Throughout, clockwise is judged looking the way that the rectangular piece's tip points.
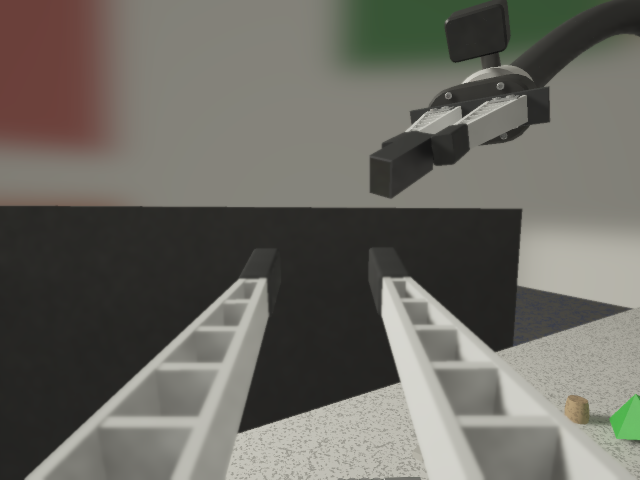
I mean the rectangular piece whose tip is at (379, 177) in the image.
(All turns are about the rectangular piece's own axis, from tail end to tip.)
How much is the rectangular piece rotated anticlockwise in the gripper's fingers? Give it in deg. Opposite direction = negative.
14
